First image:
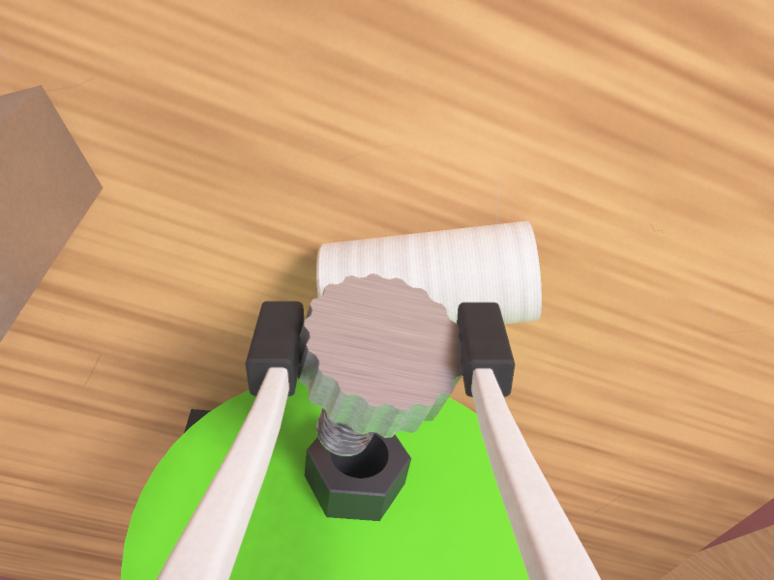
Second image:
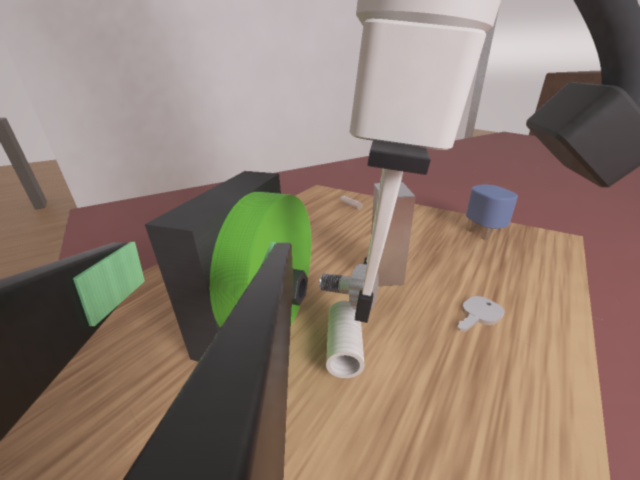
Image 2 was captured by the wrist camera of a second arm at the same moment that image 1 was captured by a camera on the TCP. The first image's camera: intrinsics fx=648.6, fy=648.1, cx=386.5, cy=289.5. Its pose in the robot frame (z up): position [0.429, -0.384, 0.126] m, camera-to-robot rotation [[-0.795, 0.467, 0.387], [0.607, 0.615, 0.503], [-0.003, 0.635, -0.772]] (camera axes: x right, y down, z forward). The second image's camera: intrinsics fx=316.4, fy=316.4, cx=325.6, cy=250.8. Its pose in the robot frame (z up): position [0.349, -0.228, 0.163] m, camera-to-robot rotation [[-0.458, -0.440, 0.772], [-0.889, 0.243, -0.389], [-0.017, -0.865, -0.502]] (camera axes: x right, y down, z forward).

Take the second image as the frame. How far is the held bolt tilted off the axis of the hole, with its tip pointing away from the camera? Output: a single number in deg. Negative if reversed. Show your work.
If it were straight, the held bolt would be seen about 75° from end-on
It's seen about 63° from end-on
Its rear end leans 75 - 63 = 12° nearer to the camera, so its tip points further from the camera
Answer: 12
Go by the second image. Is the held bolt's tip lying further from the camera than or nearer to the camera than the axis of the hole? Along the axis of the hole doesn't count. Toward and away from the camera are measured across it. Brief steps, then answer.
The second image: tip at (323, 281), hole at (302, 288)
The first image: tip at (343, 431), hole at (359, 453)
Let g be the gap along the axis, d the offset away from the second image's camera, and s the offset downward in the second image
s ≈ -6.6 mm
In the second image it looks 12.8 mm out along the axis: 0.95 g + 0.32 d + 0.01 s = 12.8
In the first image it looks -4.1 mm across the axis (right is positive): -0.85 d + 0.53 s = -4.1
Solving: g = 13.3 mm, d = 0.7 mm
Answer: further
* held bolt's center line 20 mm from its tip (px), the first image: (367, 379)
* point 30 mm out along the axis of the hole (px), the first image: (375, 361)
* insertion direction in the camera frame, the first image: [-0.13, 0.77, 0.63]
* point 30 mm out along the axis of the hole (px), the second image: (345, 296)
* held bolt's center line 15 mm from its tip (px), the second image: (343, 284)
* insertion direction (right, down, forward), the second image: [-0.95, -0.14, 0.27]
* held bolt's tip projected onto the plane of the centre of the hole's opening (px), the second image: (304, 278)
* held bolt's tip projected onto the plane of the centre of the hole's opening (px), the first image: (338, 469)
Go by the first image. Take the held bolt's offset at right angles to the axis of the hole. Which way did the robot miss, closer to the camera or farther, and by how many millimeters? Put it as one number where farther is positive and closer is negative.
-5.2 mm
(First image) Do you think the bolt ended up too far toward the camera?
Yes
